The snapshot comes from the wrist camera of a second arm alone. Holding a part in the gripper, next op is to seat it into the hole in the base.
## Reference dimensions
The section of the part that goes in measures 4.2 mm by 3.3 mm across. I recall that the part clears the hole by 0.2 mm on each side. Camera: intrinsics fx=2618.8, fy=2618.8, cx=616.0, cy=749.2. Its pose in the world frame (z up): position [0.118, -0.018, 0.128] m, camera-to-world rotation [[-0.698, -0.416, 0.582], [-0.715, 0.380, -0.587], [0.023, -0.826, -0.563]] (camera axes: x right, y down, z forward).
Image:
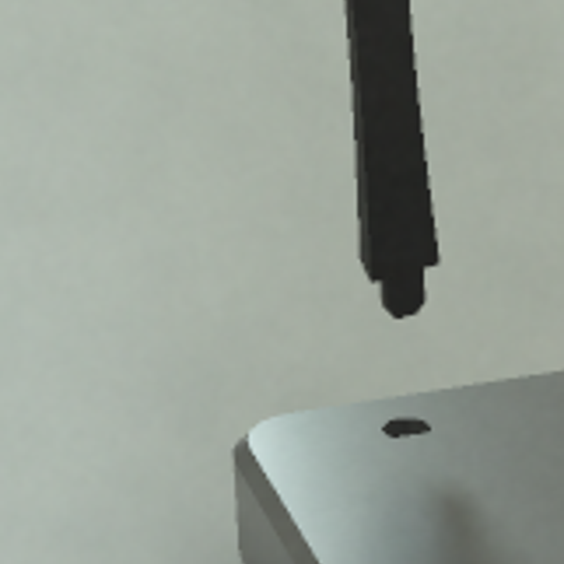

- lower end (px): (404, 311)
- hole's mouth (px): (406, 428)
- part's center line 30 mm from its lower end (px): (382, 62)
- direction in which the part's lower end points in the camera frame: [0.00, 0.58, 0.82]
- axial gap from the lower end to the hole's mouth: 10 mm
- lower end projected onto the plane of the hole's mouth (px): (406, 404)
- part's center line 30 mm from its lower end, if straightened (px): (396, 0)
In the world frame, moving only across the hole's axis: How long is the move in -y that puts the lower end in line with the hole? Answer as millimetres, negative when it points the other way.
-3
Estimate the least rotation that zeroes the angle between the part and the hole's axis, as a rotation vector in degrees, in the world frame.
[15, 14, 0]
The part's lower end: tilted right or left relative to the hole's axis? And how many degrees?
right, 2.6 degrees
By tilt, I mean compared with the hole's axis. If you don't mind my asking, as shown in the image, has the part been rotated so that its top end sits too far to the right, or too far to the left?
Its top end sits 2.6° too far to the left.
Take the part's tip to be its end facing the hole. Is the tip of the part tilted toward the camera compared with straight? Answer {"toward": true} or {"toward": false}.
{"toward": false}
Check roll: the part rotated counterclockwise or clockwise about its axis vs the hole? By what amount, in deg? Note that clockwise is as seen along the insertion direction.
Unclear from this view: probably between 13.0 degrees clockwise and 25.0 degrees counterclockwise. A closer look or another angle would help.
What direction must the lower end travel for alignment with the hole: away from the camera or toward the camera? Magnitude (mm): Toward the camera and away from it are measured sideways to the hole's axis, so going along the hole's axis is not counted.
toward, 5 mm
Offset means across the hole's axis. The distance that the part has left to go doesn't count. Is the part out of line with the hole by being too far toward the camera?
No
